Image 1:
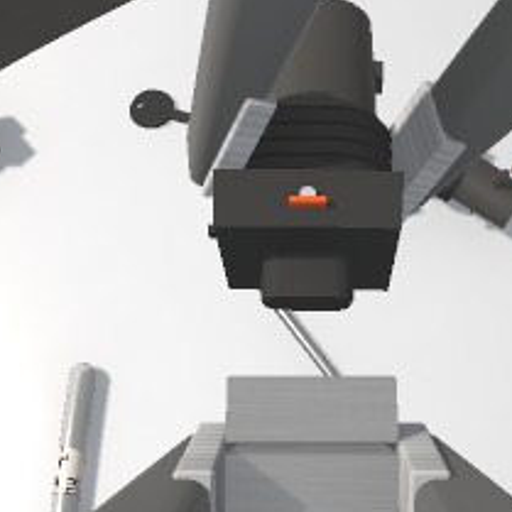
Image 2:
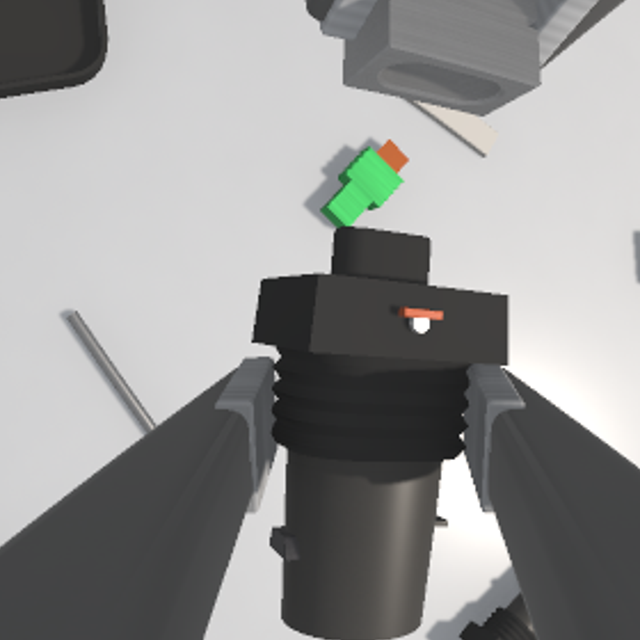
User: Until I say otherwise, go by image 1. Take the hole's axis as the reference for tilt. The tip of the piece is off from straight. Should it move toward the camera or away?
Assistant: away
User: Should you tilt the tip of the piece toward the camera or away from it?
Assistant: away
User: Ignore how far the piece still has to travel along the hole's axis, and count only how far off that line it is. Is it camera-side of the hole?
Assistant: No.
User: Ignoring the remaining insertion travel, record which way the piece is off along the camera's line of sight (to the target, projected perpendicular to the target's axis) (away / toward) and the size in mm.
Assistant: Away, 21.7 mm
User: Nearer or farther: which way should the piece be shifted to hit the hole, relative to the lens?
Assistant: Nearer
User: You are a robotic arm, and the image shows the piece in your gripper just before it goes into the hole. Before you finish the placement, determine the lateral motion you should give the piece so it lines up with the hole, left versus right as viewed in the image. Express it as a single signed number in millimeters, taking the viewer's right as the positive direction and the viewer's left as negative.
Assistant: +1.1 mm
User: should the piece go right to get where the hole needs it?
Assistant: yes
